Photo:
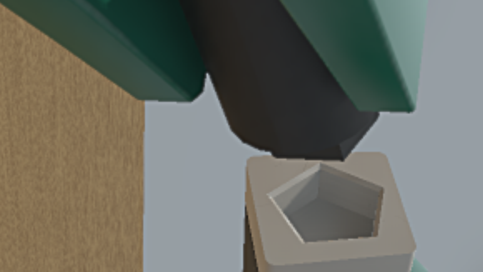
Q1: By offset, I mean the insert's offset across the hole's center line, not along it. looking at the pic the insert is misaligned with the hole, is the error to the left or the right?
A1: to the left
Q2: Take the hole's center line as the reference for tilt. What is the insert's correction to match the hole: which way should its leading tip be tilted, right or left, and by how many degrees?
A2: Left, 16 degrees
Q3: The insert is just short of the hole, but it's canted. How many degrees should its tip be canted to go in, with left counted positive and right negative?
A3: +16°
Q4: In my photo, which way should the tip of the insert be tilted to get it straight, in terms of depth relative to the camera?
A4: Toward the camera
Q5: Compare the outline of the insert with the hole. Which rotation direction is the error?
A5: Clockwise
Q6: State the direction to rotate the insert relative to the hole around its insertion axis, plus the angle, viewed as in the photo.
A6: counterclockwise, 24°
